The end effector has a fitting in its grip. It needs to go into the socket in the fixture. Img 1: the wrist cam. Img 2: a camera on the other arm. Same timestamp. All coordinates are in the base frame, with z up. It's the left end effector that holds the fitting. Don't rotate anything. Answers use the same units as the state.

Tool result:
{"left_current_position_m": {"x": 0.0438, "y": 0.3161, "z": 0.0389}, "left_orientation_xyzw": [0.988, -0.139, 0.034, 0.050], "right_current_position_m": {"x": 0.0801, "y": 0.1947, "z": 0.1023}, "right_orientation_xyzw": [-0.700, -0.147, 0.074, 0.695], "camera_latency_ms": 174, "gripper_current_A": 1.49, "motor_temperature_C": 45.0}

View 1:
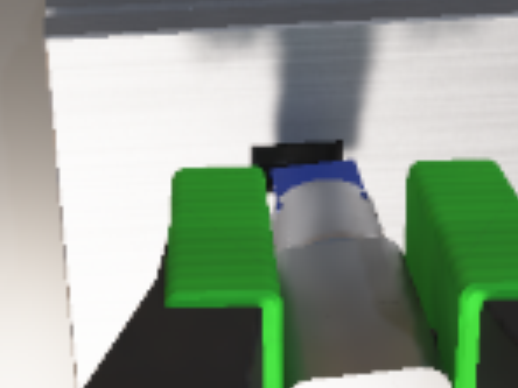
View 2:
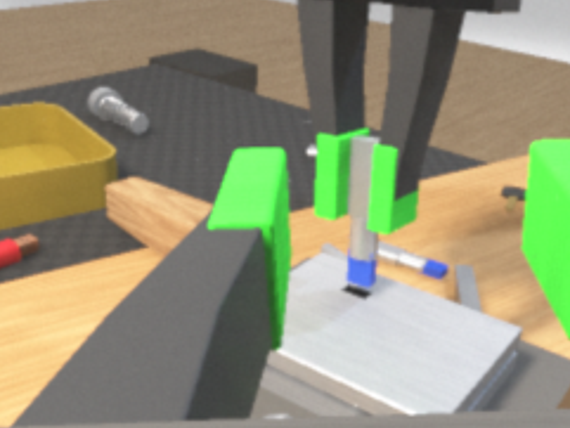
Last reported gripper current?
1.49 A

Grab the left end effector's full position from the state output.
{"x": 0.0438, "y": 0.3161, "z": 0.0389}

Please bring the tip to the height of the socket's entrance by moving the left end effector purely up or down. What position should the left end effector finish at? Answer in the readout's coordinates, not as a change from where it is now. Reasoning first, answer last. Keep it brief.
Now at {"x": 0.0438, "y": 0.3161, "z": 0.0389}
Move by {"x": 0.0000, "y": 0.0000, "z": -0.0046}
x: 0.0438 + 0.0000 = 0.0438
y: 0.3161 + 0.0000 = 0.3161
z: 0.0389 - 0.0046 = 0.0343
=> {"x": 0.0438, "y": 0.3161, "z": 0.0343}
